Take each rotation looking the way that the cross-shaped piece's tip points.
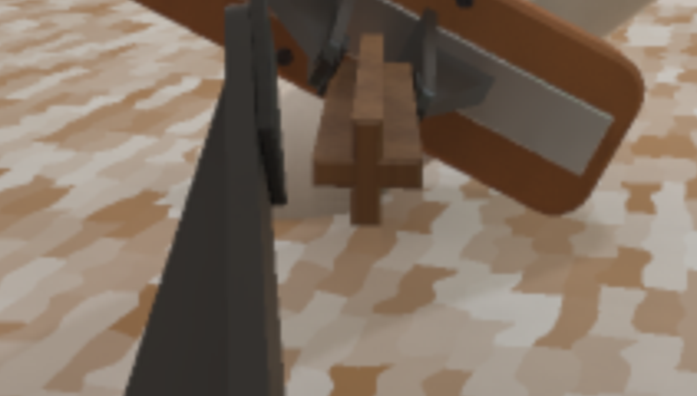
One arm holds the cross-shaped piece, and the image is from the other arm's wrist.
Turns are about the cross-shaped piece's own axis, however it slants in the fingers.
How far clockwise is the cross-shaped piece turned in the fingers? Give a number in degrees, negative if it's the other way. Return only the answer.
27.0

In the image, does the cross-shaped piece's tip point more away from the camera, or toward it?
toward
